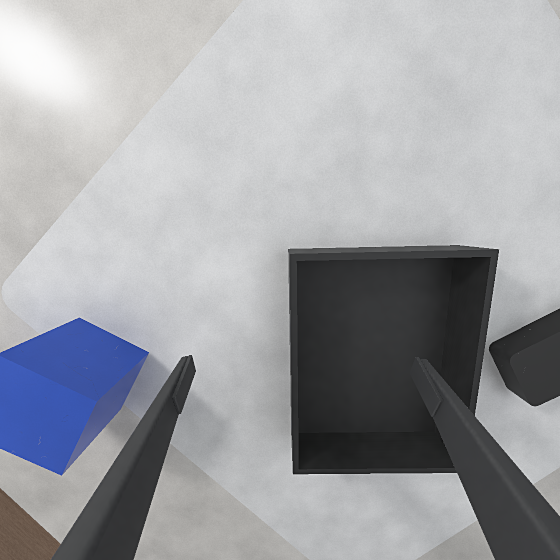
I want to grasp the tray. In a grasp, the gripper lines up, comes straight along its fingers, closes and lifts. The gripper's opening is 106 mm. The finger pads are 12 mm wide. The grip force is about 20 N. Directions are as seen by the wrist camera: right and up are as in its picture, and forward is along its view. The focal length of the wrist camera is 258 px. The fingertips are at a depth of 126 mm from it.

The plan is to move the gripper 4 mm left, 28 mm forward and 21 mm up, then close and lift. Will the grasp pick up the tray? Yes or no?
Yes

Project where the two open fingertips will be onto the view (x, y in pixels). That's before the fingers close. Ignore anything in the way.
(202, 312) and (380, 313)

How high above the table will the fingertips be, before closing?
29 mm

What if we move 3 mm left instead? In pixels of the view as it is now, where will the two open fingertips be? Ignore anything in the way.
(187, 362) and (405, 364)

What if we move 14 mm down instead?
(194, 391) and (412, 393)
